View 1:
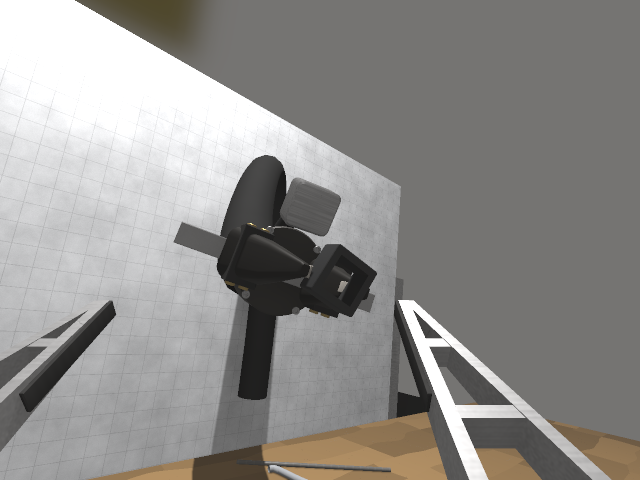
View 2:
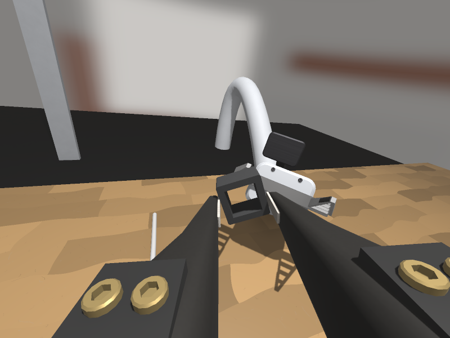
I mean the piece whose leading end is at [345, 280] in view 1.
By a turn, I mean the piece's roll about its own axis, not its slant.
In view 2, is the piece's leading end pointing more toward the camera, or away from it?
Away
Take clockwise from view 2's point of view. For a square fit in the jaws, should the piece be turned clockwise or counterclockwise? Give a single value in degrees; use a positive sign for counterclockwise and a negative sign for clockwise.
-14
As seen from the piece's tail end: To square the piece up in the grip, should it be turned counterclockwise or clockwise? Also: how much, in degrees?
14 degrees clockwise
